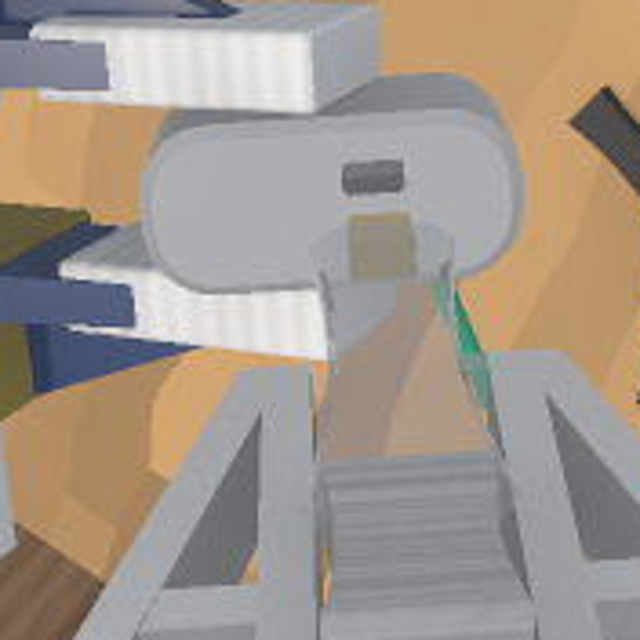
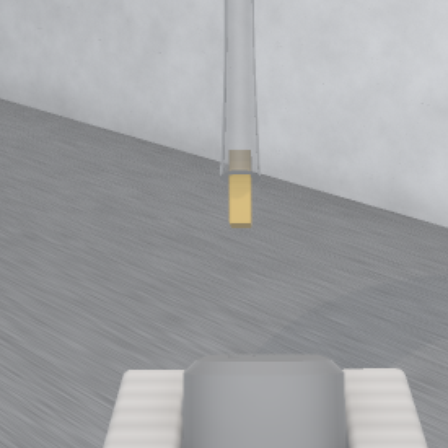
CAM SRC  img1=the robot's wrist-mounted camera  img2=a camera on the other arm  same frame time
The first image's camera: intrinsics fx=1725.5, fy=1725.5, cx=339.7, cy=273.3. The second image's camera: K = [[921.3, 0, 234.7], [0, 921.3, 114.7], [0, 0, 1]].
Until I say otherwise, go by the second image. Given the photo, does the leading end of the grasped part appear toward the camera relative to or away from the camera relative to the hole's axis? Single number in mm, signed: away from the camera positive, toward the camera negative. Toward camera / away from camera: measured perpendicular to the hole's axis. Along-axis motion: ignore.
0.0
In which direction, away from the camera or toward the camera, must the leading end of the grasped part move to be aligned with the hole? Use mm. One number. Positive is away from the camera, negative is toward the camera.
0.0
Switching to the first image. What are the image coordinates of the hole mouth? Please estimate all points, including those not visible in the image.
(373, 177)
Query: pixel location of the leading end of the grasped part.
(379, 228)
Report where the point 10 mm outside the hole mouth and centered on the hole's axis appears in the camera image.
(377, 210)
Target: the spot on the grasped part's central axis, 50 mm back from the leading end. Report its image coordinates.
(411, 511)
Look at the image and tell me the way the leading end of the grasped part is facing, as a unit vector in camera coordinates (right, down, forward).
[-0.01, -0.32, 0.95]
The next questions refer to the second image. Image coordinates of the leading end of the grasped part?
(240, 225)
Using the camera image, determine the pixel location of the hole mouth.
(241, 356)
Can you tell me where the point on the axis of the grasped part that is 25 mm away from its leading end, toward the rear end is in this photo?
(239, 25)
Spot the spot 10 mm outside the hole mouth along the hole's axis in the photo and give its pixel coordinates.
(241, 268)
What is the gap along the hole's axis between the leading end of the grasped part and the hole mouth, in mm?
15.1 mm
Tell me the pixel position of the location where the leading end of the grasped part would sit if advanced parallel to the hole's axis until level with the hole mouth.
(241, 356)
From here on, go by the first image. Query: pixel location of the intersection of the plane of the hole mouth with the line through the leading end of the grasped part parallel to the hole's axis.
(373, 177)
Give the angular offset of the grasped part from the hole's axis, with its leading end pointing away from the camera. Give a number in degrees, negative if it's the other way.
0
